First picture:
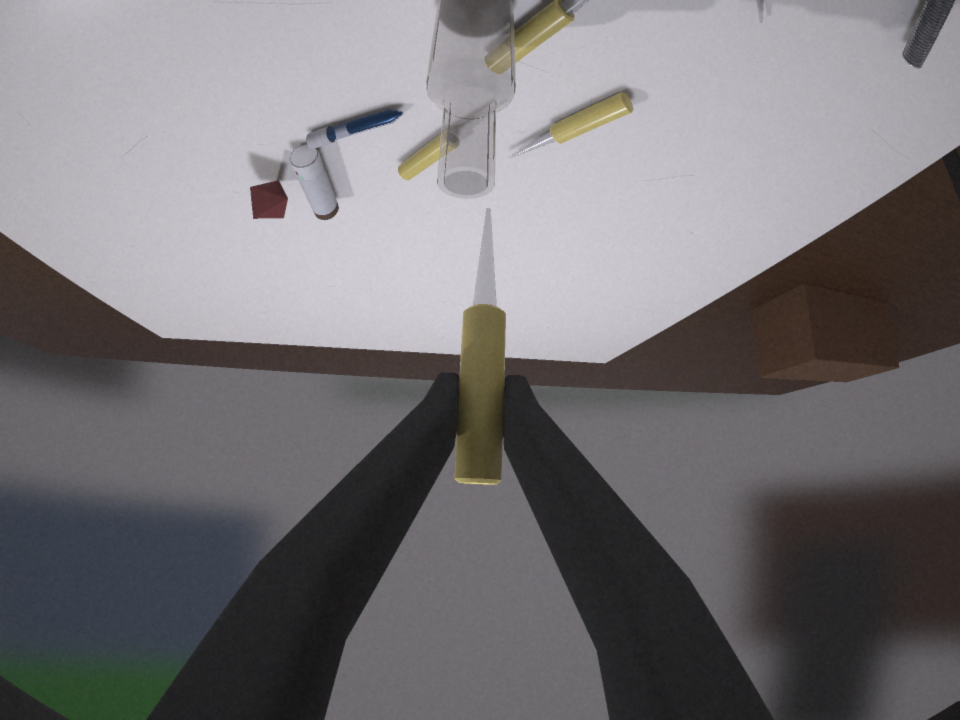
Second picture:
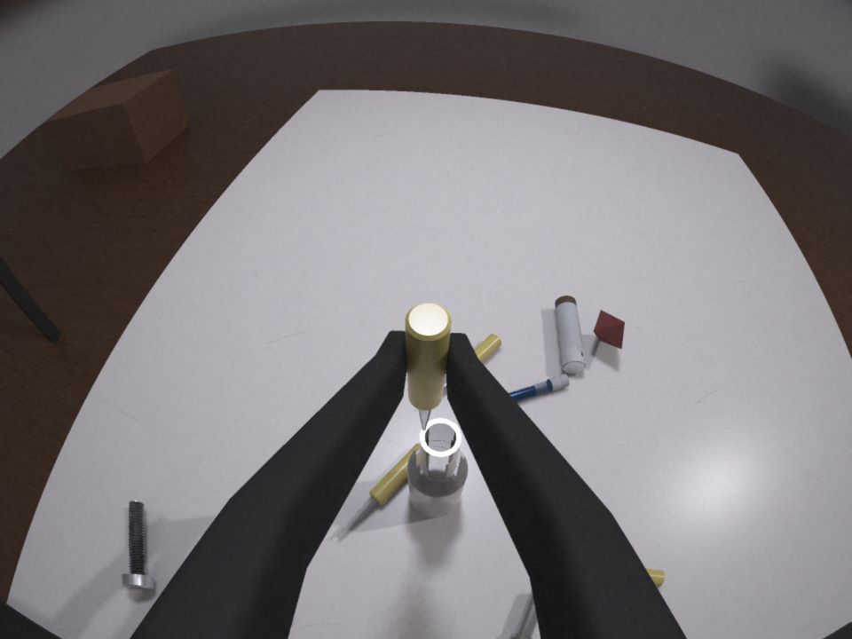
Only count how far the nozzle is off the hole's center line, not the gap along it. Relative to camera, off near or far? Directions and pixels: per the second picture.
Near

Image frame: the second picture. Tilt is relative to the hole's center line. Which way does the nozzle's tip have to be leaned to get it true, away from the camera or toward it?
Toward

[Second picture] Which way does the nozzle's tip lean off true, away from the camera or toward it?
Away

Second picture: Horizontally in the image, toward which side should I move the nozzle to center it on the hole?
The right.

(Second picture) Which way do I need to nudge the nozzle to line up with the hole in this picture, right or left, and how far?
Right, 7.3 mm

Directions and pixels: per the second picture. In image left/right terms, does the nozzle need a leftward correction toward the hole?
No
